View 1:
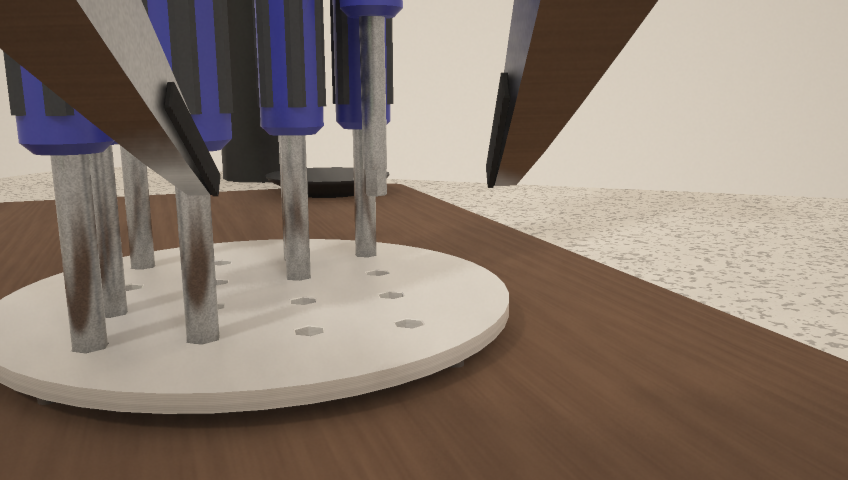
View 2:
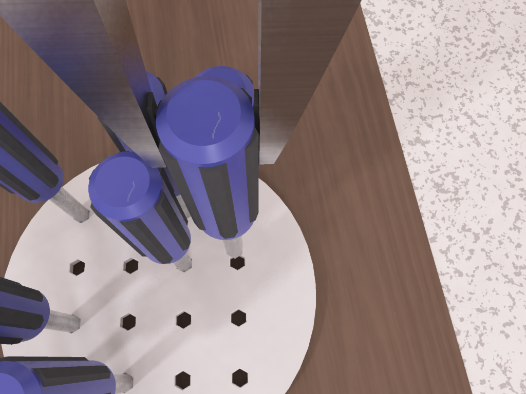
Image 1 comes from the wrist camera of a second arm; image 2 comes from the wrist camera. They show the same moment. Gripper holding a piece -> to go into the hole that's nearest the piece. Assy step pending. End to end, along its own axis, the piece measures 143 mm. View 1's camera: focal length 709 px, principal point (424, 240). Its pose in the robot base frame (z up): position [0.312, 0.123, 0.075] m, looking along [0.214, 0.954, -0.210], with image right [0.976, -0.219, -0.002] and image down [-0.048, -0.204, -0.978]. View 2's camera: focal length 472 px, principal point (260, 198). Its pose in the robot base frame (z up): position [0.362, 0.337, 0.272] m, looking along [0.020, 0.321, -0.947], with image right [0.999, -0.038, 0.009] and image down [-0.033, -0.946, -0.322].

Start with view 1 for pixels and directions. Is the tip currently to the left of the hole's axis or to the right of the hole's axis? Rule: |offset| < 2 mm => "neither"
neither
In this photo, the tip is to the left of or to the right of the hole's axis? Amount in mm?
0.1 mm left
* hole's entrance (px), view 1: (377, 272)
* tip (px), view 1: (375, 194)
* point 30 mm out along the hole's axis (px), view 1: (376, 196)
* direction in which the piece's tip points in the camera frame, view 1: [0.01, 0.98, 0.21]
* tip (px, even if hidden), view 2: (234, 250)
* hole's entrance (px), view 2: (237, 261)
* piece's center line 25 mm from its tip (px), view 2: (232, 238)
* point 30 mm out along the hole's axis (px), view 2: (235, 250)
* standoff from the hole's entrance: 30.8 mm
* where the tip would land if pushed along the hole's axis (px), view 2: (237, 261)
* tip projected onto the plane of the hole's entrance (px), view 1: (377, 272)
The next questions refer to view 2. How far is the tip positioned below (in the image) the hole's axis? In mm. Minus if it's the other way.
0.1
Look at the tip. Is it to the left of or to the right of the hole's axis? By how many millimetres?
0.1 mm left
